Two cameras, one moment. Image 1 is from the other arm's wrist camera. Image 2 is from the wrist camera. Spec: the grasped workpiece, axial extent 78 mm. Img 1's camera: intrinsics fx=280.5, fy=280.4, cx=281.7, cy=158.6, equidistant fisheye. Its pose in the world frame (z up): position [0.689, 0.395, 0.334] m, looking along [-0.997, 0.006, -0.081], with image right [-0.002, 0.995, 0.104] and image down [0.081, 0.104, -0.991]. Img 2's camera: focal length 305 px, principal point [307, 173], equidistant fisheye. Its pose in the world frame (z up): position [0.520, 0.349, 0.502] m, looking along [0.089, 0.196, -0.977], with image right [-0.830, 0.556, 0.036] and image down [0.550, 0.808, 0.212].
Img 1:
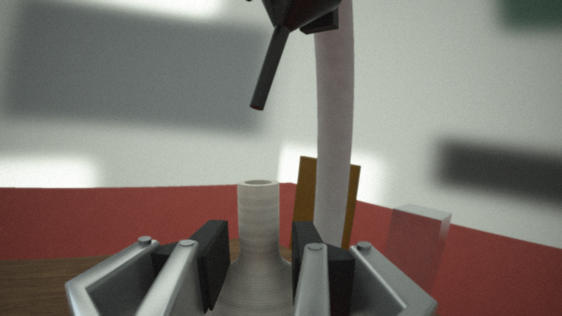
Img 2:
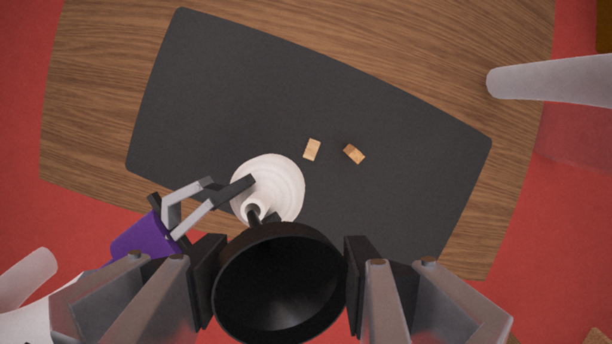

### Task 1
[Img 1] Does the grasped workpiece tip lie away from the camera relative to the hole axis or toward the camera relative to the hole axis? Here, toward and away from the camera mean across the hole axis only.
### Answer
away
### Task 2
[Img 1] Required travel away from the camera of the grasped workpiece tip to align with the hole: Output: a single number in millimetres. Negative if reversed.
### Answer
-7.8
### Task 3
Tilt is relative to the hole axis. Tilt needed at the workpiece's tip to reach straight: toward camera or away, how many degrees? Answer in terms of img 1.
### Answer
Away, 11°
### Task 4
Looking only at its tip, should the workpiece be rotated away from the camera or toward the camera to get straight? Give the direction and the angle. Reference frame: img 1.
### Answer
Away from the camera, 11°
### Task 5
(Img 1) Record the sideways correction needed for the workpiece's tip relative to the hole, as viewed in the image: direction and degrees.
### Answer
Right, 16°
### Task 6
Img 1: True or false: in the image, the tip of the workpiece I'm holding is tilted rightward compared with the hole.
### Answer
False
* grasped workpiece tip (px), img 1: [256, 107]
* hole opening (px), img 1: [258, 182]
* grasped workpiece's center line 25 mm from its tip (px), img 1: [273, 56]
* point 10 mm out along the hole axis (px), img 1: [258, 156]
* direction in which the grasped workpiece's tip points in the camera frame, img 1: [-0.27, 0.96, -0.13]
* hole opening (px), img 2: [252, 211]
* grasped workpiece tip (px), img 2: [251, 215]
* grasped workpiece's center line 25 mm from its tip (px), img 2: [258, 233]
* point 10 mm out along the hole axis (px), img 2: [249, 214]
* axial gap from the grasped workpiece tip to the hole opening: 29.8 mm
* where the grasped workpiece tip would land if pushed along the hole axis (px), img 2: [260, 203]
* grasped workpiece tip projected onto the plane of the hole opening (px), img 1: [256, 179]
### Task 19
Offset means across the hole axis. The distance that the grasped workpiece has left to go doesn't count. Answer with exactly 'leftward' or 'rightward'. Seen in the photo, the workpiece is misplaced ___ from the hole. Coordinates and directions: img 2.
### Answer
rightward
